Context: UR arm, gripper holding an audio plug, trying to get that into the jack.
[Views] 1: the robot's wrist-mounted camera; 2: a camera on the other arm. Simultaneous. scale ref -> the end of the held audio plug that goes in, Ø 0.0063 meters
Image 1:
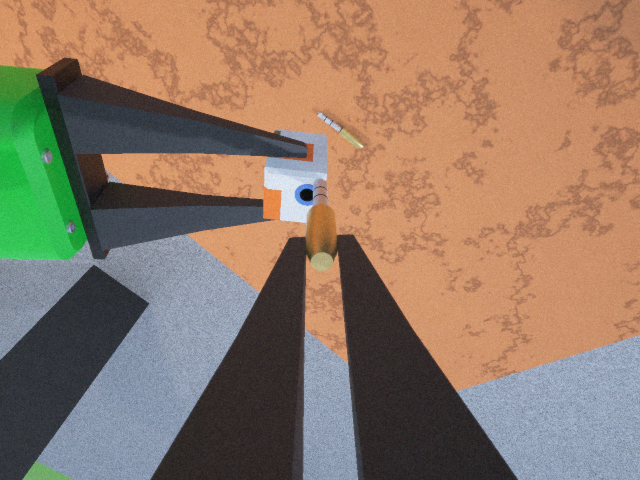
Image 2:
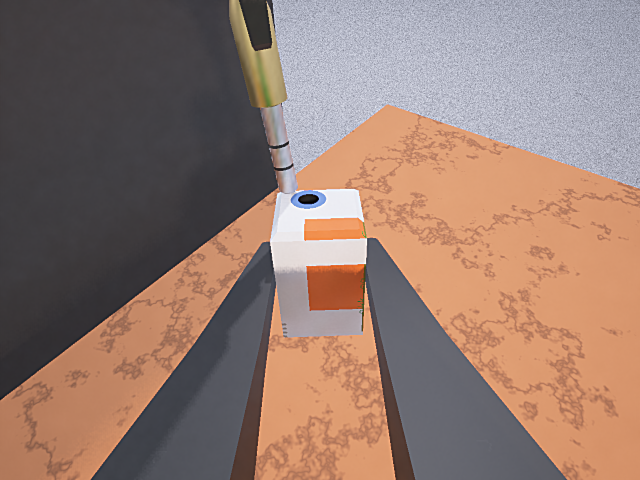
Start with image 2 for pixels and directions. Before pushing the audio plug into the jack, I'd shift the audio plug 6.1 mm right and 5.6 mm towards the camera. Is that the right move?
No. Tilt the audio plug's rear end 6 deg right, pivoting on its tip. Then make that move, and slide it straight in.
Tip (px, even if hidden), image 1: (320, 184)
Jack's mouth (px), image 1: (307, 195)
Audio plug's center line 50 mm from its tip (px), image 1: (321, 245)
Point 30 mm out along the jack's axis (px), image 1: (304, 235)
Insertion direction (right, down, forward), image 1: [0.01, -0.61, 0.79]
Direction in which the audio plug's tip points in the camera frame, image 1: [-0.02, -0.52, 0.86]
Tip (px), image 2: (289, 190)
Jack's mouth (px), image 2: (308, 199)
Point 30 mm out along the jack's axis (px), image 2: (302, 106)
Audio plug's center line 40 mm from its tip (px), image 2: (261, 64)
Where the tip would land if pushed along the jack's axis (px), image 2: (289, 192)
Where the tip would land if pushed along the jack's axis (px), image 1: (320, 183)
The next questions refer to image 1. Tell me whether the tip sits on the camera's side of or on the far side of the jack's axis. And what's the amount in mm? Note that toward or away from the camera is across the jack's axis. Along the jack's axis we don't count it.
Camera's side, 6.2 mm
